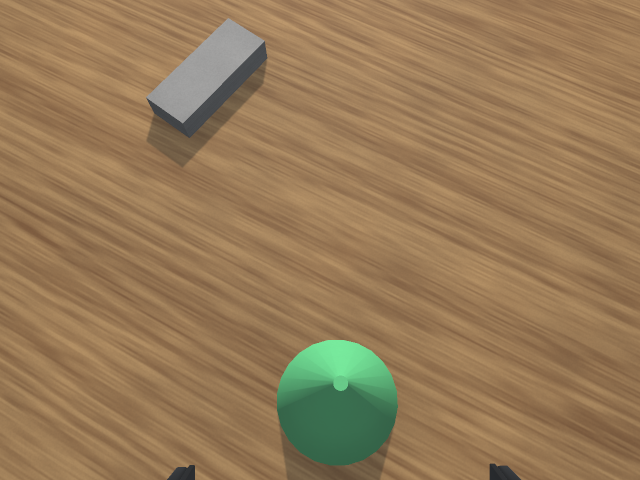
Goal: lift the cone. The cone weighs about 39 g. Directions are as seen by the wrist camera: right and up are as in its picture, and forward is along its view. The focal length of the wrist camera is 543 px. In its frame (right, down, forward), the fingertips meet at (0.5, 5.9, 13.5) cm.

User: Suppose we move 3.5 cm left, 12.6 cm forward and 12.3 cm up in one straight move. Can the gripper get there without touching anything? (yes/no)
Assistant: no

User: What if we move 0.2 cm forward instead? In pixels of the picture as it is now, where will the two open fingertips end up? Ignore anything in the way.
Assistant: (198, 475) and (487, 474)

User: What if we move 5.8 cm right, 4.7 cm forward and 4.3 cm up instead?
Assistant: (401, 291) and (620, 289)

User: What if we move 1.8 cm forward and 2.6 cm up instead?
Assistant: (209, 359) and (469, 357)

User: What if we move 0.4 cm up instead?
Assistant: (195, 463) and (489, 462)
